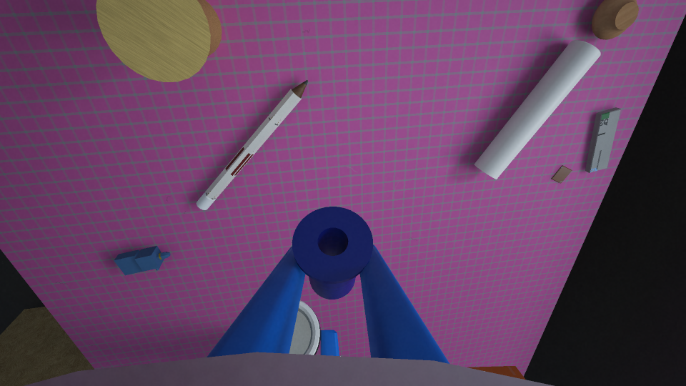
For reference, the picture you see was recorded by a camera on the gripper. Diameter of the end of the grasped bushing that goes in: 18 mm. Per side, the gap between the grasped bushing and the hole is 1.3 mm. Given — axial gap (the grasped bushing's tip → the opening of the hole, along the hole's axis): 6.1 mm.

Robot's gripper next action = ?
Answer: Swing the grasped bushing's rear end 7° right and 7° down in the image, pivoting on its tip. Shift the grasped bushing 16.6 mm left and 20.5 mm down in the image. Then push it straight in.
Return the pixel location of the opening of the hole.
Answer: (284, 334)
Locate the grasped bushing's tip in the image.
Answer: (332, 275)
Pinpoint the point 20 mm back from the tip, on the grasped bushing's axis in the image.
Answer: (332, 256)
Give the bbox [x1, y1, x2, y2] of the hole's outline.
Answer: [255, 304, 312, 366]
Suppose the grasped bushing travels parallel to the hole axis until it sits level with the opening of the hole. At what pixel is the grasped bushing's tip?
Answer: (330, 278)
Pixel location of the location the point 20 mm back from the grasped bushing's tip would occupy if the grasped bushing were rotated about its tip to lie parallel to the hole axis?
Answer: (339, 264)
